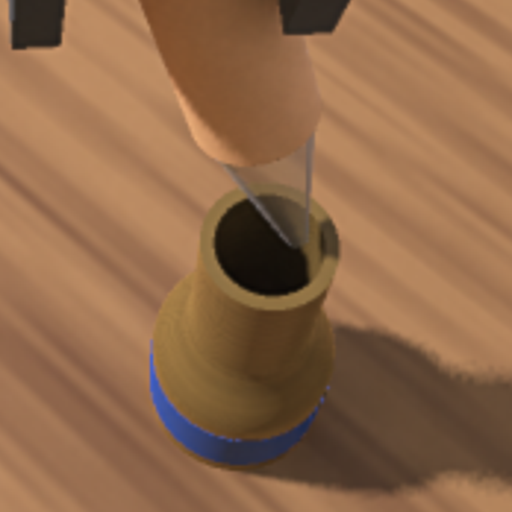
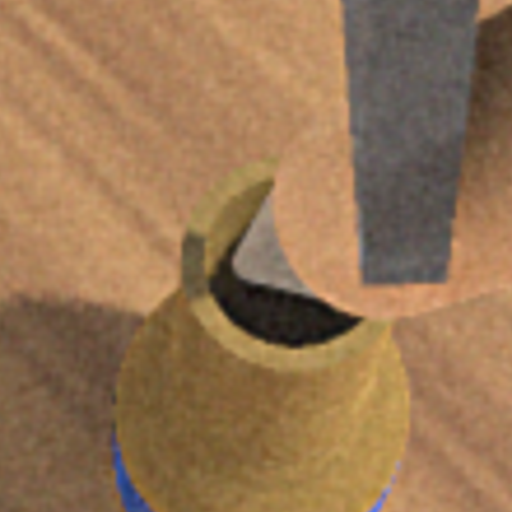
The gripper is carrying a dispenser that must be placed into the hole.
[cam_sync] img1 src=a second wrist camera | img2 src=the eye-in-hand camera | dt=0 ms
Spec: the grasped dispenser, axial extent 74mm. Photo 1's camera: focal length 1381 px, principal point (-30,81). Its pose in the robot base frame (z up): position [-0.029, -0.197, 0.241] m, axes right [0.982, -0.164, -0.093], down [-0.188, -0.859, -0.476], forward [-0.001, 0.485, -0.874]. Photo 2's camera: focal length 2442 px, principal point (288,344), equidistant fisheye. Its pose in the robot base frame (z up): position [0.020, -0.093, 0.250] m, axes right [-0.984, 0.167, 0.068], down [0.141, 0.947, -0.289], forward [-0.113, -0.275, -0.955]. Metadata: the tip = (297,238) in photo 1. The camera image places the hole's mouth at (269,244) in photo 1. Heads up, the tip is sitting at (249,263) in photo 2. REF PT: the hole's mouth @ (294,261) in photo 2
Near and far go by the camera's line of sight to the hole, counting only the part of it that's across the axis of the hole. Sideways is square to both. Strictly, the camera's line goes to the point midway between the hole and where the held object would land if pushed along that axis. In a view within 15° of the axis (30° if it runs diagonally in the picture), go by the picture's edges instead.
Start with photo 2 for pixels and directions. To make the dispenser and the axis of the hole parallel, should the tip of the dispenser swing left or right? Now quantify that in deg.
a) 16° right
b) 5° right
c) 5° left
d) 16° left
a
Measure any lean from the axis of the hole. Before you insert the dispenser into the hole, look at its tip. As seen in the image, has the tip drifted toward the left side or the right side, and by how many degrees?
The left side, 16 degrees
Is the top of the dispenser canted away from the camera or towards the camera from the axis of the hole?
Towards
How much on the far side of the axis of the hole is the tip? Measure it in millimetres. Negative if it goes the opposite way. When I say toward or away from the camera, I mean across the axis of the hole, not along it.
-1
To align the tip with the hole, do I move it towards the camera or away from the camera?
Away
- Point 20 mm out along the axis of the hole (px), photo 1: (288,169)
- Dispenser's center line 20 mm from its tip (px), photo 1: (263,137)
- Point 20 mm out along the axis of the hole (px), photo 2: (318,153)
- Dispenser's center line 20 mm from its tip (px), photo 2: (352,218)
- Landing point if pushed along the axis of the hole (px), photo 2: (249,265)
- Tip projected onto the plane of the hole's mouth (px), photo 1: (296,240)
